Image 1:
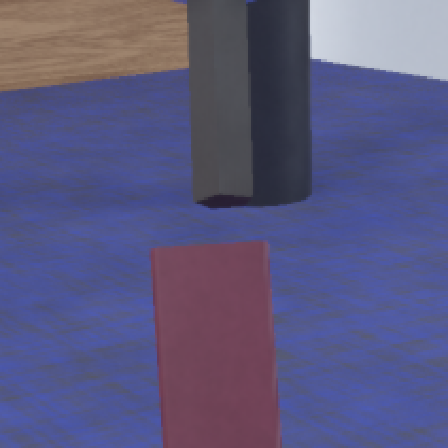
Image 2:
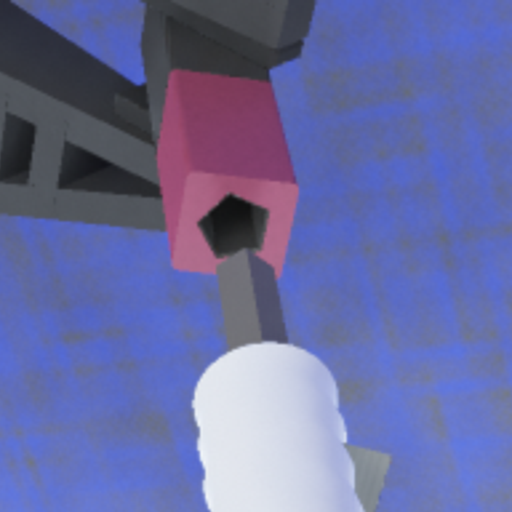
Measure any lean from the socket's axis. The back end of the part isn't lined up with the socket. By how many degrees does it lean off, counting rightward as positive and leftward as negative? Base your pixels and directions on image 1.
+2°
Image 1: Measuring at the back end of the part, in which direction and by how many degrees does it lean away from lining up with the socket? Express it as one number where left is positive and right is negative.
-2°
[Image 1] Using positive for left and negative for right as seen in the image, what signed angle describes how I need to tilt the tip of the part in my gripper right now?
-2°
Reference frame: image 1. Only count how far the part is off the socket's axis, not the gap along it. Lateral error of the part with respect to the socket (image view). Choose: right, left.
Right
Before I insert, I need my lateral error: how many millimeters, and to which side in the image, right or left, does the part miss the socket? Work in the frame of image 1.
1 mm, right
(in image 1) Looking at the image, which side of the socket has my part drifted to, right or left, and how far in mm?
Right, 1 mm
